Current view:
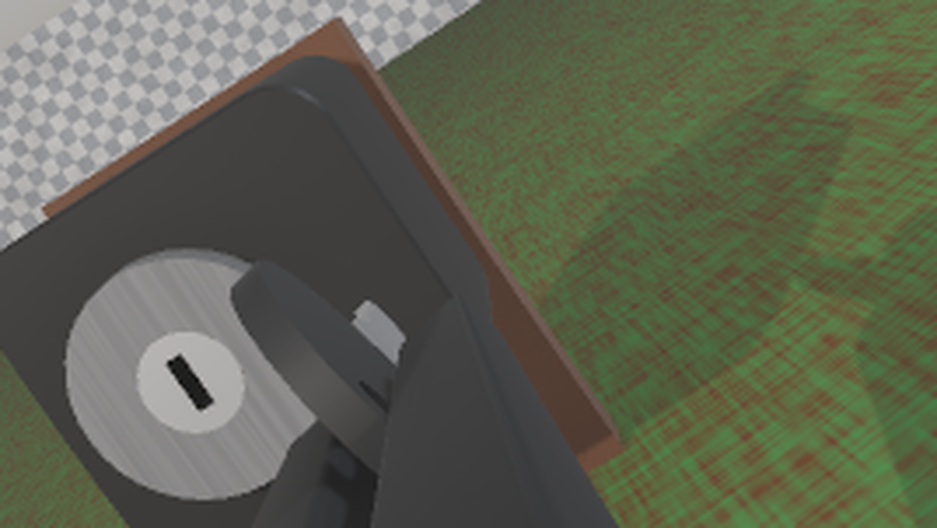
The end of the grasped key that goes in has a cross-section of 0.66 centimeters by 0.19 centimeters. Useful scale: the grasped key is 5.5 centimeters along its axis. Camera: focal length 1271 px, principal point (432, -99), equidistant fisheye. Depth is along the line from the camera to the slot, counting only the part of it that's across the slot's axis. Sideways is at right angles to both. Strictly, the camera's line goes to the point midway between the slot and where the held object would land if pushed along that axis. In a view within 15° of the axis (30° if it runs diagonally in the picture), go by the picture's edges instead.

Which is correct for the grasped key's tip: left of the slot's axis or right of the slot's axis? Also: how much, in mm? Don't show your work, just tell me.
Right, 16.2 mm
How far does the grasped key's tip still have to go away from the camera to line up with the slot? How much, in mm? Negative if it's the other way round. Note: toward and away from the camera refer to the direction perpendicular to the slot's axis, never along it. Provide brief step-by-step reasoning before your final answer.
Tip at (376, 317), slot at (190, 382)
Gap along the axis ≈ 6.3 mm
Pushed straight in, it lands at (379, 302)
Its miss has a component of 147.7 px closer to the camera
Scale that way ≈ 8.2 px/mm
Offset = 147.7 / 8.2 = 18.0 mm
=> 18.0
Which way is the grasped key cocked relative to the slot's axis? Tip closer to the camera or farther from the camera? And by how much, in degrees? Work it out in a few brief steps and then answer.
If it were straight, the grasped key would be seen about 17° from end-on
It's seen about 8° from end-on
Its tail end leans 17 - 8 = 9° closer to the camera, so its tip points farther from the camera
=> Farther, 9°
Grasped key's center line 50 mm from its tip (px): (364, 415)
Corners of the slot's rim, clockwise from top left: (164, 363), (181, 353), (215, 402), (199, 412)
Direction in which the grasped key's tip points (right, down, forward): [-0.03, 0.19, 0.98]
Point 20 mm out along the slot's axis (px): (152, 446)
